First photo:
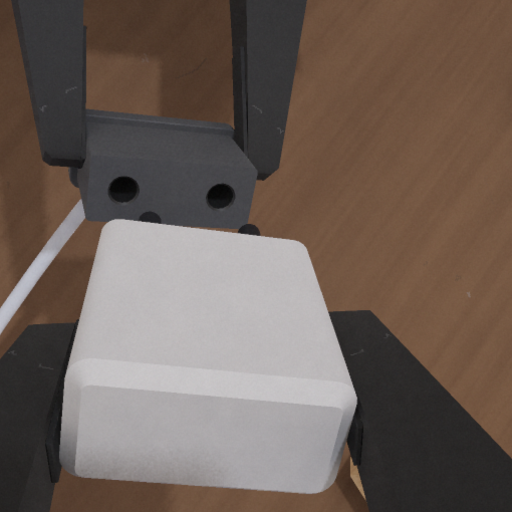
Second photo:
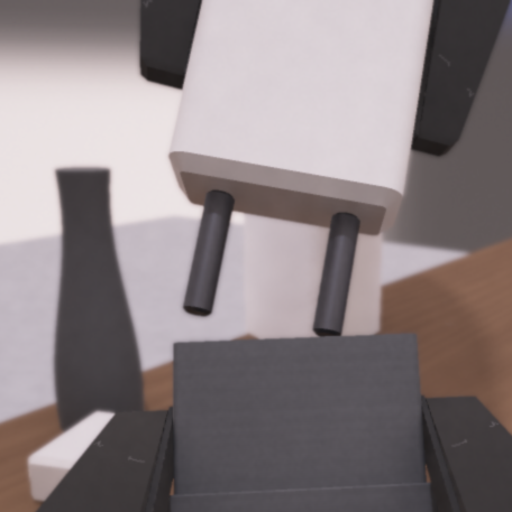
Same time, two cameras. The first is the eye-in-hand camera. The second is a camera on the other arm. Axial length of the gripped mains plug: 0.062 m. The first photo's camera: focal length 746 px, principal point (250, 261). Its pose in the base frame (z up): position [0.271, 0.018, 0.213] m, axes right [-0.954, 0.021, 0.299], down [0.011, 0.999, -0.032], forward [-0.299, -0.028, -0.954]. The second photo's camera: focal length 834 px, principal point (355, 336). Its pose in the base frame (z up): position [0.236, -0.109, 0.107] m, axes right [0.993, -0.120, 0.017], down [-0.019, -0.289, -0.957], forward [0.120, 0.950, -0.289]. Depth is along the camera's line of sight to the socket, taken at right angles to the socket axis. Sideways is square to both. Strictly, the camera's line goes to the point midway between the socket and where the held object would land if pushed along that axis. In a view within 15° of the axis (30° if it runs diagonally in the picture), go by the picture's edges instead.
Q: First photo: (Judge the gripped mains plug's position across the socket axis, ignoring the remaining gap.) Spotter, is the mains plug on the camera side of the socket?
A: No
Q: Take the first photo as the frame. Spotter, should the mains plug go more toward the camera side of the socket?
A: Yes
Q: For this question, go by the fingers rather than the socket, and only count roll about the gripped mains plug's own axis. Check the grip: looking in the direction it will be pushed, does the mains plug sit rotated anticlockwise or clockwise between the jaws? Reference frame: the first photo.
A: It sits rotated clockwise between the jaws.
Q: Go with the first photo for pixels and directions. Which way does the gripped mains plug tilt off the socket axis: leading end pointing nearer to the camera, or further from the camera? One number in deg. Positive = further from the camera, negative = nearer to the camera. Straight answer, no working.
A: 7
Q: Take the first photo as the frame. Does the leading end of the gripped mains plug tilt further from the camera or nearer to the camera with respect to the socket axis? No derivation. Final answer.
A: Further
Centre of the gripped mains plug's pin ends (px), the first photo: (199, 227)
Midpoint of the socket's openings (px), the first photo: (173, 194)
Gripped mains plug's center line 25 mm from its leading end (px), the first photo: (202, 289)
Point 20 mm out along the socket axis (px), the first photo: (195, 240)
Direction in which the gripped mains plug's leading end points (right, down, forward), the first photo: [-0.08, -0.44, 0.89]
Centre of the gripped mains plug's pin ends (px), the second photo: (261, 324)
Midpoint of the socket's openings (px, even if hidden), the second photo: (296, 347)
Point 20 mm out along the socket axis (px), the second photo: (291, 211)
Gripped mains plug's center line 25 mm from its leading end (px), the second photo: (291, 166)
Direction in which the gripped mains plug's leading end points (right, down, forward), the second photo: [-0.15, 0.96, -0.22]
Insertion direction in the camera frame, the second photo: [0.05, 0.98, -0.22]
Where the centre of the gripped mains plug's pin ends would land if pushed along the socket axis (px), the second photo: (262, 355)
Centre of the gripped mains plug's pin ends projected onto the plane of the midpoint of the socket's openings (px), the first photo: (194, 217)
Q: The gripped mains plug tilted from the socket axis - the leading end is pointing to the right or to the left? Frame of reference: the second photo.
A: Left
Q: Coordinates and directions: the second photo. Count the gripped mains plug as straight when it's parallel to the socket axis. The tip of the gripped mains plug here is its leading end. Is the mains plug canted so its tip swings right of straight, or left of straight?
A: Left
